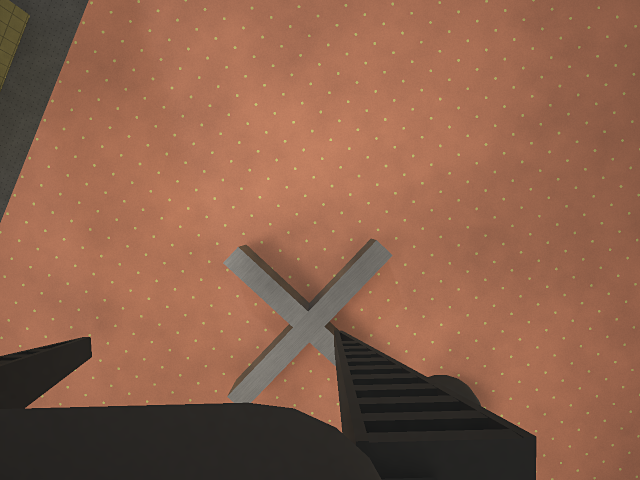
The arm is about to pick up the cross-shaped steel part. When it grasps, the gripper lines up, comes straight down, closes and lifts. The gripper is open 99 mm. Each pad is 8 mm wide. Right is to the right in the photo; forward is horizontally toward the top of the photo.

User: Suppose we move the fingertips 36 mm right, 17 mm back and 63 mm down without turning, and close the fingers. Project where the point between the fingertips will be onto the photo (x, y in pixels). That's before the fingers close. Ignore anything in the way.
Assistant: [307, 327]

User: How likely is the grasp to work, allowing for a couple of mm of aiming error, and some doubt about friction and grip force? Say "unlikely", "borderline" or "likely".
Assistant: borderline

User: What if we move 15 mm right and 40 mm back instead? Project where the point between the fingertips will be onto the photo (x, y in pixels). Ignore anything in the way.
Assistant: [250, 437]

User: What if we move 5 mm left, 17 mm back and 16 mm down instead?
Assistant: [215, 364]

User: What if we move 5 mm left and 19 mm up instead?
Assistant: [178, 367]

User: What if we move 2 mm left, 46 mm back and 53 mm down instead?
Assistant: [244, 380]

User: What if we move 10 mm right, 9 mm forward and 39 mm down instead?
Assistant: [258, 296]

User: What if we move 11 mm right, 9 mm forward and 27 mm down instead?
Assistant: [254, 303]

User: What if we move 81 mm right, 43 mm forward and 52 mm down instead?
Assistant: [383, 233]

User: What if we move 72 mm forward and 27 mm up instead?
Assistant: [172, 146]
